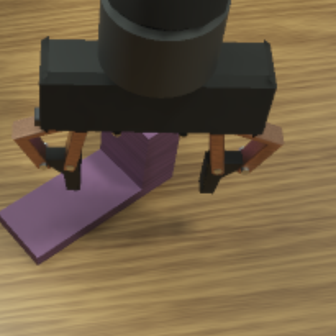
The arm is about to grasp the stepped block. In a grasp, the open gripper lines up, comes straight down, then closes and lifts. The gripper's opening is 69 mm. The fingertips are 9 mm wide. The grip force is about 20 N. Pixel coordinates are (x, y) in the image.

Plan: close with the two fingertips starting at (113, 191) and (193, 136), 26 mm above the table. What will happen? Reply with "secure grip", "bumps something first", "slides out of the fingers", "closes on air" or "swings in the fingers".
secure grip
